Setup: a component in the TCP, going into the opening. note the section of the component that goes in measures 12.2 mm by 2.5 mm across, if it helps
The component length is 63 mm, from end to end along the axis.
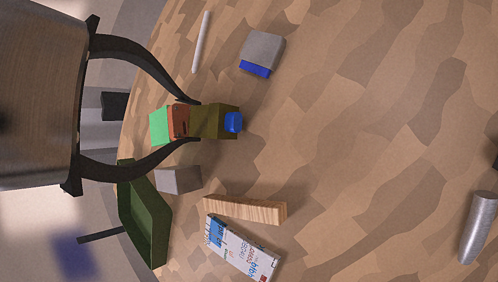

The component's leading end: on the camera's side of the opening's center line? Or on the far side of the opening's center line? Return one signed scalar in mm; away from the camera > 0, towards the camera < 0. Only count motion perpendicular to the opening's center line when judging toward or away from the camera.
1.6
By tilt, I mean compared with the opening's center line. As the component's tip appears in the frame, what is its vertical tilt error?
Tip tilted up
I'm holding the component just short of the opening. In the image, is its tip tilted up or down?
Up
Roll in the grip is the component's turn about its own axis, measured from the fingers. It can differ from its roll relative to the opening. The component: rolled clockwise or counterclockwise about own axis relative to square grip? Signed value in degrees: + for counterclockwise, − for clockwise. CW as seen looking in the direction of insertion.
0
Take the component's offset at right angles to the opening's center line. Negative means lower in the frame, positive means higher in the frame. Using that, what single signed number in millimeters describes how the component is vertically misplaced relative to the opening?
+4.8 mm
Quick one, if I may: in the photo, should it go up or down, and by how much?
Down, 4.8 mm
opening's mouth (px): (185, 127)
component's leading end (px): (188, 121)
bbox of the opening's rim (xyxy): [183, 121, 186, 134]
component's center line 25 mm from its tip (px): (205, 121)
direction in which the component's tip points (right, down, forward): [-0.82, -0.08, 0.56]
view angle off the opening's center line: 37 deg
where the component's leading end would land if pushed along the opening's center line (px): (184, 122)
